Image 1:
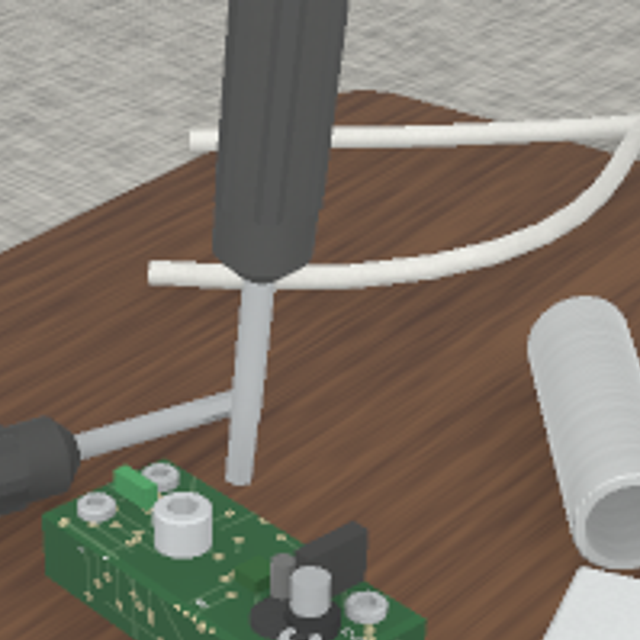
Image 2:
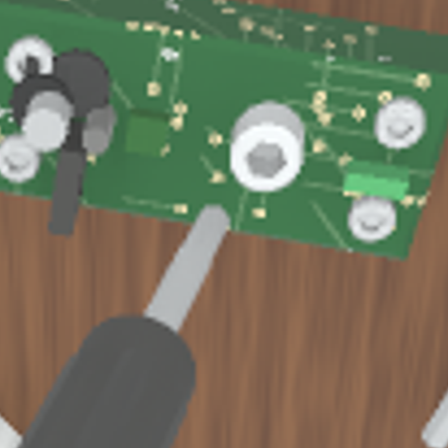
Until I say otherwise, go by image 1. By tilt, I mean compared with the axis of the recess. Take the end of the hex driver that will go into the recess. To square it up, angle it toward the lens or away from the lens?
Toward the lens
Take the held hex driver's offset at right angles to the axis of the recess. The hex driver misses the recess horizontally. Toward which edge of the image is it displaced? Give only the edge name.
right
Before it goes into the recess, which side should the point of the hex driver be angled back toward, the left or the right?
It should be angled back toward the right.
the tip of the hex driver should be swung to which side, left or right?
right
